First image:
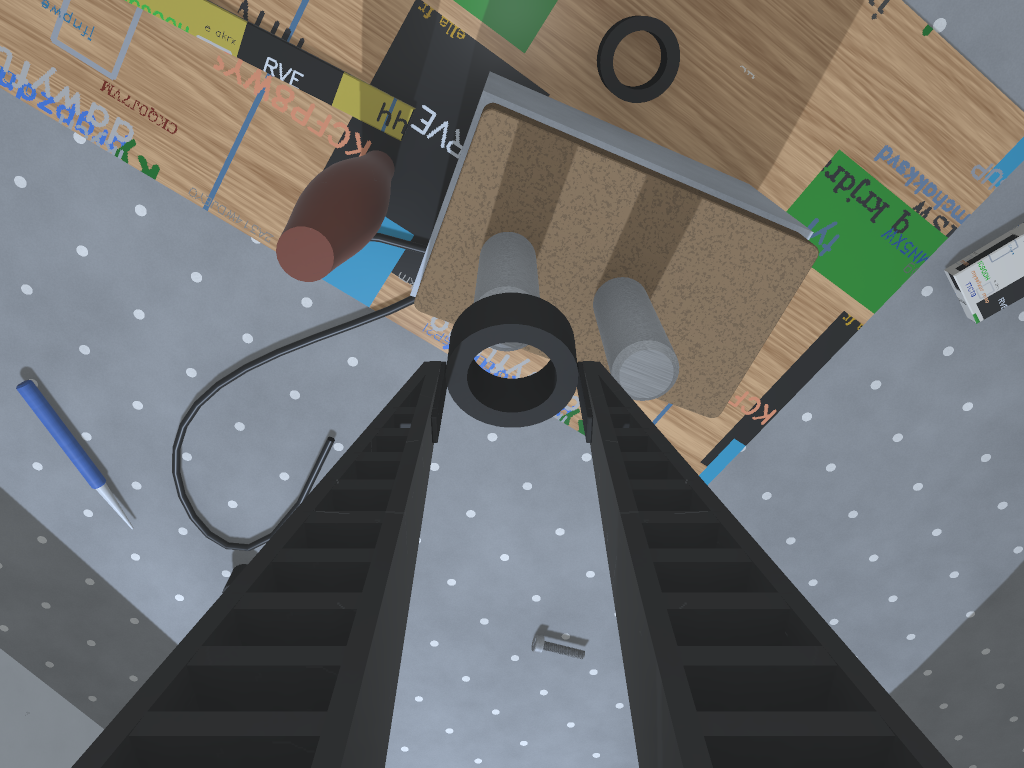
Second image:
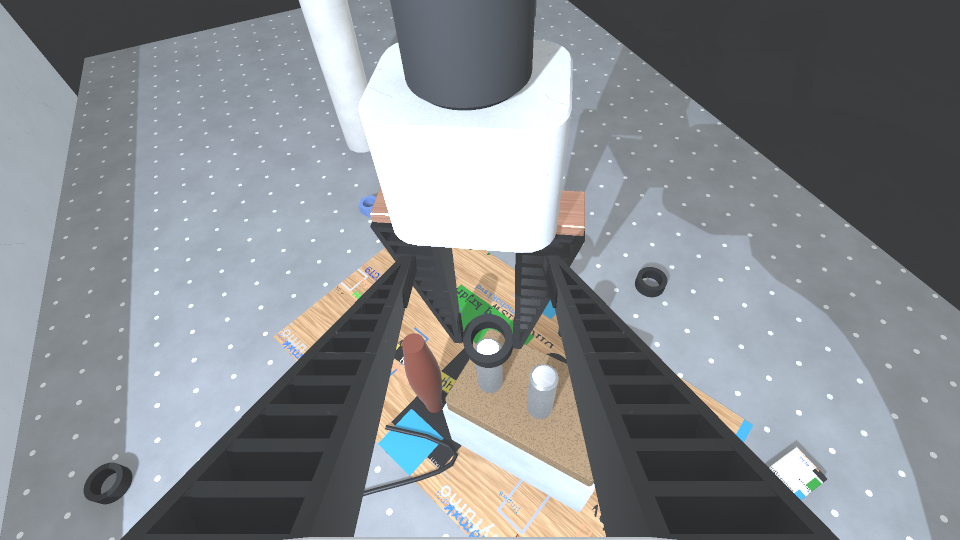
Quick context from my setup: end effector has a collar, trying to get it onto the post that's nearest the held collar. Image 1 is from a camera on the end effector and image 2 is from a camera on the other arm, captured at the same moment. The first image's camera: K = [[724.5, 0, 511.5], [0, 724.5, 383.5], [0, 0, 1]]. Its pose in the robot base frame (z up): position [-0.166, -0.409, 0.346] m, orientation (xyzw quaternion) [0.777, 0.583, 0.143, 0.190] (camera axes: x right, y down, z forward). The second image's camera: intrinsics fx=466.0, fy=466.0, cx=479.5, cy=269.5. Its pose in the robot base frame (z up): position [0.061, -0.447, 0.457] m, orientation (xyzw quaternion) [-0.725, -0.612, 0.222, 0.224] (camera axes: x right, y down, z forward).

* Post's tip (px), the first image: (506, 322)
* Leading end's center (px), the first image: (512, 345)
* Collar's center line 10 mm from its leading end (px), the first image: (512, 368)
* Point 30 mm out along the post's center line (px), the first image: (506, 370)
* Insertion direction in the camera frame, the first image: [0.00, -0.46, 0.89]
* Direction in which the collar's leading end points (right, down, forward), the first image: [0.00, -0.63, 0.78]
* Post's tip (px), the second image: (487, 348)
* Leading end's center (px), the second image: (489, 343)
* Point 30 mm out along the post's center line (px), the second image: (486, 327)
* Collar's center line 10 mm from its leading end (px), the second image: (488, 339)
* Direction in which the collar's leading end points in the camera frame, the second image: [0.08, 0.42, 0.90]
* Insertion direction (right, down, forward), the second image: [0.05, 0.60, 0.80]
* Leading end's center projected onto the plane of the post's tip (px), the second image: (489, 351)
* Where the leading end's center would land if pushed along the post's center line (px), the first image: (512, 328)

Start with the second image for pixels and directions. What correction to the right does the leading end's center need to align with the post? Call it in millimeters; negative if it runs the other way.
-1

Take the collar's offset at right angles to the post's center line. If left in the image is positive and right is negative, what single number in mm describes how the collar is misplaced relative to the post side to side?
-1 mm

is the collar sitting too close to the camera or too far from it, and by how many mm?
too close to the camera, 2 mm

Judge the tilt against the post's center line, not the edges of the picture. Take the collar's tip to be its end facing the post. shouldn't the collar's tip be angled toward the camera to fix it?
yes

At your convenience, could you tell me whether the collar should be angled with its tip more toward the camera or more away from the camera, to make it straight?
Toward

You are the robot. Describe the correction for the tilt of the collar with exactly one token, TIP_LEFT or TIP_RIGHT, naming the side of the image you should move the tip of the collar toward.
TIP_LEFT

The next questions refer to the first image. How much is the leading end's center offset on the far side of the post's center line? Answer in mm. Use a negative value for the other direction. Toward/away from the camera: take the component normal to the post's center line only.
2
